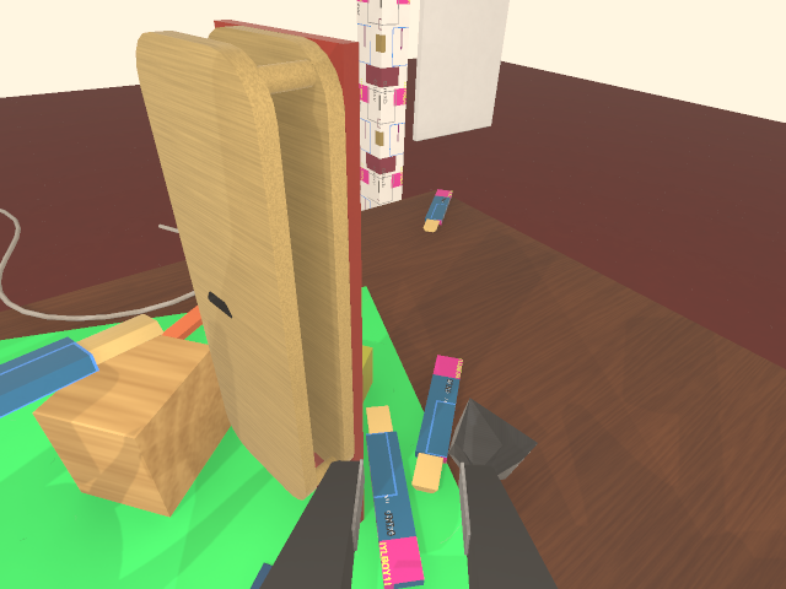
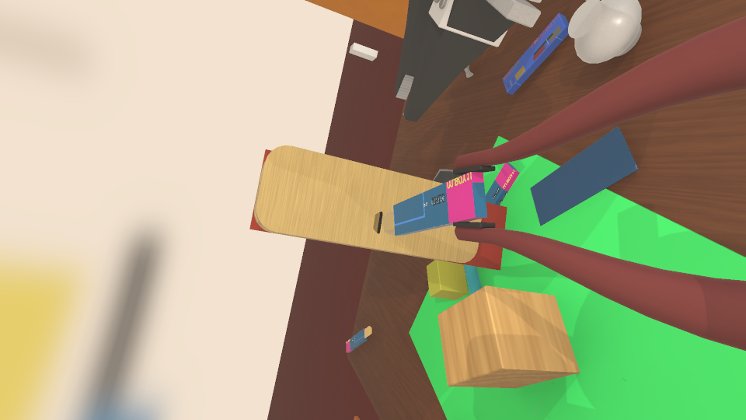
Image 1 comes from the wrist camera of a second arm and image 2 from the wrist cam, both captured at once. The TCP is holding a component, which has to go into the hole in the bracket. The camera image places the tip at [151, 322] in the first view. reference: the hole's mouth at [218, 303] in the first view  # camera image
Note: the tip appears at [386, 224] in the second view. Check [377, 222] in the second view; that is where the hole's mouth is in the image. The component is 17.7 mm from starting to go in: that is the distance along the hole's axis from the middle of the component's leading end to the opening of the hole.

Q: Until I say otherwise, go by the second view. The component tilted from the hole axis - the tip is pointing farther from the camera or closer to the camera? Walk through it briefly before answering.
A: If it were straight, the component would be seen about 23° from end-on
It's seen about 22° from end-on
Its rear end leans 23 - 22 = 1° closer to the camera, so its tip points farther from the camera
Answer: Farther
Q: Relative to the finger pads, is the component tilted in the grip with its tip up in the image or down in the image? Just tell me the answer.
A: Down
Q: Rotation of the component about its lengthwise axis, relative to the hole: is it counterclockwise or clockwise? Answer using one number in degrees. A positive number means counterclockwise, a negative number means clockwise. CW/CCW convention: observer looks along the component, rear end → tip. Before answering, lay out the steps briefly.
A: Across its tip, its midline runs from [385, 214] to [386, 234]
Matched to the hole, that would run from [387, 214] to [385, 234]
So it's rolled about 11° counterclockwise
Answer: 11
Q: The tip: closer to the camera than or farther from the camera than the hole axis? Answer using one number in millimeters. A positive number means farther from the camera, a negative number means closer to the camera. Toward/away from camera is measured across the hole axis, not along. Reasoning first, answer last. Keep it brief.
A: The second view: tip at [386, 224], hole at [377, 222]
The first view: tip at [151, 322], hole at [218, 303]
Let g be the gap along the axis, d the offset away from the second view's camera, and s the offset downward in the second view
s ≈ 1.5 mm
In the second view it looks 4.3 mm out along the axis: 0.37 g + 0.93 d - 0.01 s = 4.3
In the first view it looks 16.9 mm out along the axis: 0.94 g + 0.12 d + 0.31 s = 16.9
Solving: g = 17.8 mm, d = -2.4 mm
Answer: -2.4
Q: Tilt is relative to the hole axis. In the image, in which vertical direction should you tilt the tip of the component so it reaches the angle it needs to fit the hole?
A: Up
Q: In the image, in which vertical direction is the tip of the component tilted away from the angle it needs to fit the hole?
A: Down
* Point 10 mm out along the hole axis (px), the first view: [185, 318]
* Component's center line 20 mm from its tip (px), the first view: [68, 359]
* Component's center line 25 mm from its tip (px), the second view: [404, 218]
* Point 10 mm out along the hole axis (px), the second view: [384, 221]
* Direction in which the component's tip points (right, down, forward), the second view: [-0.32, 0.15, 0.94]
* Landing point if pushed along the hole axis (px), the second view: [374, 225]
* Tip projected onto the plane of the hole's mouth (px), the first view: [213, 294]
